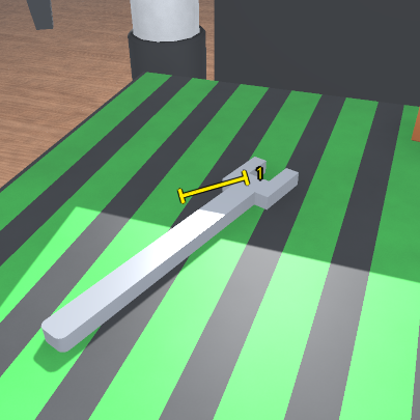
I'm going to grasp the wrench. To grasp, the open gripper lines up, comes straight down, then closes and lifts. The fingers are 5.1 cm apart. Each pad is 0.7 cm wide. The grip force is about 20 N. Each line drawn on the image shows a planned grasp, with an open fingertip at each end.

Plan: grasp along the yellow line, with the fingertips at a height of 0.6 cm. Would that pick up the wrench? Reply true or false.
false
